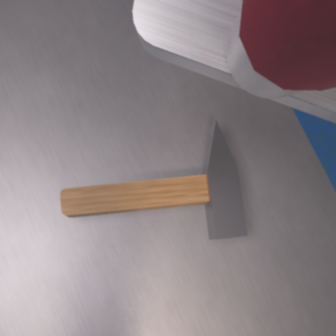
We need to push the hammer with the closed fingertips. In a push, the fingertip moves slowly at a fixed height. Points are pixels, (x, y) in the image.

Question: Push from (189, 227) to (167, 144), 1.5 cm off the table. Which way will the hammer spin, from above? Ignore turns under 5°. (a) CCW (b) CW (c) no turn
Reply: b
